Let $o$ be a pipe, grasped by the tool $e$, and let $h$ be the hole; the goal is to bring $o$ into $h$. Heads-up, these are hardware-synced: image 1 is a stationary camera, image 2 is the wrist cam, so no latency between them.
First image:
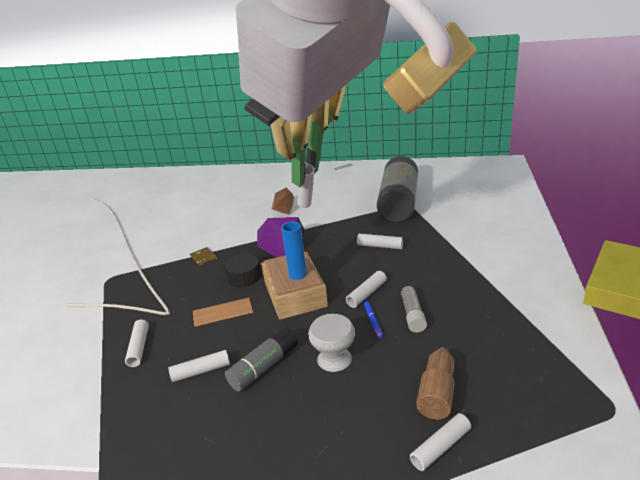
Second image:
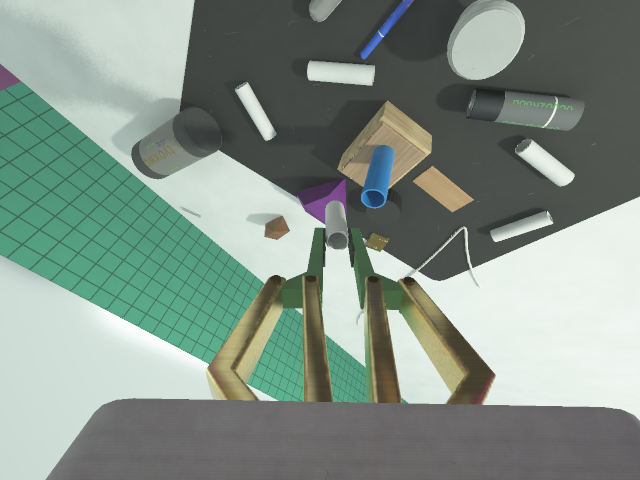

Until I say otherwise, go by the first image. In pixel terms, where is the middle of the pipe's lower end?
x=304, y=202
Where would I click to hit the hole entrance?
x=291, y=226
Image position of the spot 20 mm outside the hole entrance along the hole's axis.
x=288, y=208
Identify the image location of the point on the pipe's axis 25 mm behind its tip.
x=305, y=187
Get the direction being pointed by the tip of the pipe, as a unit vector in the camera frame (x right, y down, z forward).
[-0.07, 0.53, 0.85]
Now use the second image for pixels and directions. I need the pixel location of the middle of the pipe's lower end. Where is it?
x=334, y=209
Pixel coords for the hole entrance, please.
x=373, y=198
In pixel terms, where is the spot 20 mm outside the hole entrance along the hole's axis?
x=369, y=217
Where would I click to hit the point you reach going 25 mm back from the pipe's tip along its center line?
x=336, y=222
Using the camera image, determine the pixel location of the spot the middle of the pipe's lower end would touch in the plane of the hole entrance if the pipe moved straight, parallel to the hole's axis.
x=338, y=197
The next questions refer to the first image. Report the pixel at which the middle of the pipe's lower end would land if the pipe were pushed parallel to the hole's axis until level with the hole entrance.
x=305, y=214
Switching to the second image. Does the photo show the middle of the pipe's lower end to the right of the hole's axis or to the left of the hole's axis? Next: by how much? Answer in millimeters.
25.2 mm left
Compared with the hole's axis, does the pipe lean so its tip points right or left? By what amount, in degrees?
10° left
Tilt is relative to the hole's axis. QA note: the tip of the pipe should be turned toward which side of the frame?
Right
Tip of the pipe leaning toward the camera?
No
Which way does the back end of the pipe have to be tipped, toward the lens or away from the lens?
Away from the lens
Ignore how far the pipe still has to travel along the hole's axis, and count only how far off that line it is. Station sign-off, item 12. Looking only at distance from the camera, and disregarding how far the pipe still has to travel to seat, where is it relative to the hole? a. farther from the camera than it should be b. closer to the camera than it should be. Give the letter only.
a
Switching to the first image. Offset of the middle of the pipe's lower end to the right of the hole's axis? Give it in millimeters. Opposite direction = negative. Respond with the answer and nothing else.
16.1
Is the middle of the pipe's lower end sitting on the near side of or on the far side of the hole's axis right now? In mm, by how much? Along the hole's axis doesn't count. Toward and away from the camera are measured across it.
20.9 mm to the far side
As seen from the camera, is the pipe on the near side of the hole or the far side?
far
